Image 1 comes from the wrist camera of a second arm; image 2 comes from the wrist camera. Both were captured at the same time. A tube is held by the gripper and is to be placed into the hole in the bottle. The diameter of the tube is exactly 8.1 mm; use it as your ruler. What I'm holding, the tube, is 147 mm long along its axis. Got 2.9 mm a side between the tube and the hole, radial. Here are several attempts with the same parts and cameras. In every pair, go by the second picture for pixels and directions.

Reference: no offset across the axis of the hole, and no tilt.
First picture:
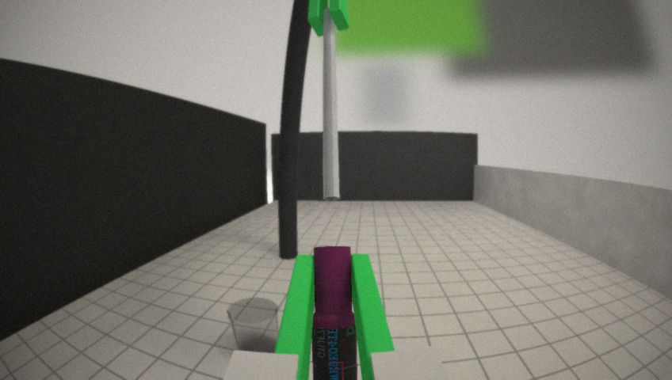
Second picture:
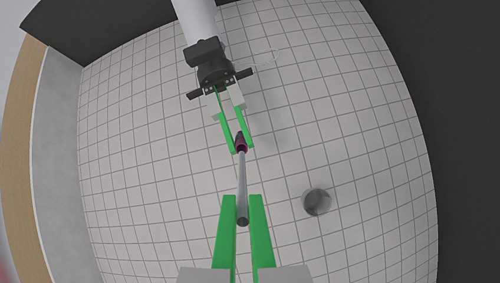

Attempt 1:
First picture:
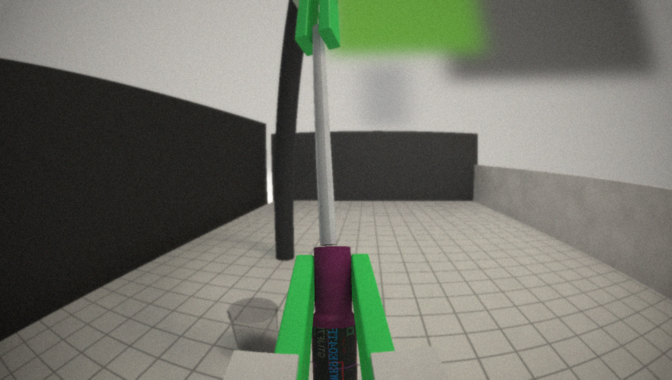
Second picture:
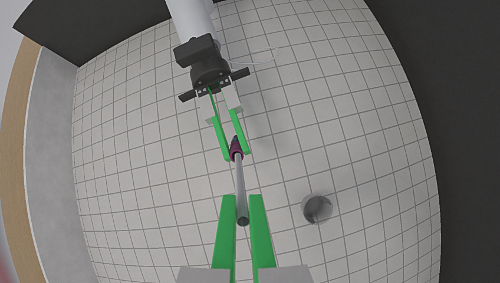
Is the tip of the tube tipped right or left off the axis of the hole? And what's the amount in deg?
Left, 2 degrees
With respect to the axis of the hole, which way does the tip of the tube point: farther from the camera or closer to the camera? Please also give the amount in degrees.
Farther, 2 degrees
